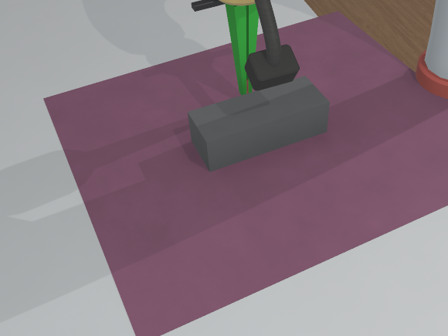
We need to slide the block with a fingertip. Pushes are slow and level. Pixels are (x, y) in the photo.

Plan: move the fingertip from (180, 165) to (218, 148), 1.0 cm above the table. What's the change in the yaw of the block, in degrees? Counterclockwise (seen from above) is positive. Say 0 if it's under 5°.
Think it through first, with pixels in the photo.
In the photo, it goes mostly right.
The center of mass is at (259, 122). Projected to the push's height, it's at (259, 129).
The push's line passes through the center of mass.
Pushing right, through the center of mass, slides it with almost no turn.
Answer: 0
